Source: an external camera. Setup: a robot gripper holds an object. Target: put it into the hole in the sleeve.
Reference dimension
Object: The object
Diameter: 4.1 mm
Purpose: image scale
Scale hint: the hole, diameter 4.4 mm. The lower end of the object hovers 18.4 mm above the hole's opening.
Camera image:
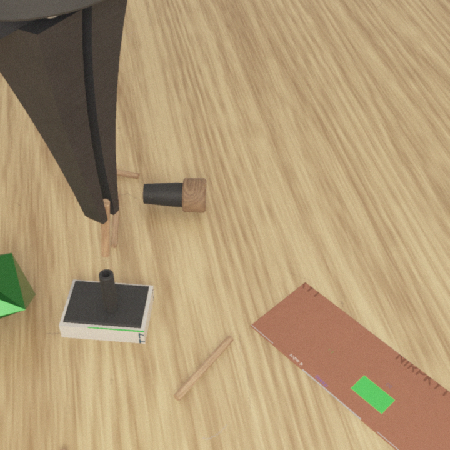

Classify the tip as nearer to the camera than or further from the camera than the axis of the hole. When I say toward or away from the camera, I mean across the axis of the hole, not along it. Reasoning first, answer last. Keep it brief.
Tip at (105, 254), hole at (106, 274)
Gap along the axis ≈ 18.4 mm
Pushed straight in, it lands at (109, 278)
Its miss has a component of 4.7 px nearer to the camera
Scale that way ≈ 1.51 px/mm
Offset = 4.7 / 1.51 = 3.1 mm
Answer: nearer

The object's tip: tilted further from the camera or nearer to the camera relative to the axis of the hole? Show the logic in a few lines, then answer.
Tip at (105, 254)
30 mm back along its center line: (105, 221)
If it were straight, that would be at (98, 209)
The difference has a component of 11.2 px nearer to the camera
At about 1.56 px/mm, that's 11.2 / 1.56 = 7.2 mm
Its upper end leans asin(7.2 / 30) = 14° that way, so its tip points further from the camera
Answer: further
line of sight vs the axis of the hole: 41 deg
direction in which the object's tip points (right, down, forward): [-0.15, 0.52, 0.84]
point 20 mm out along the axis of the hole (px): (101, 247)
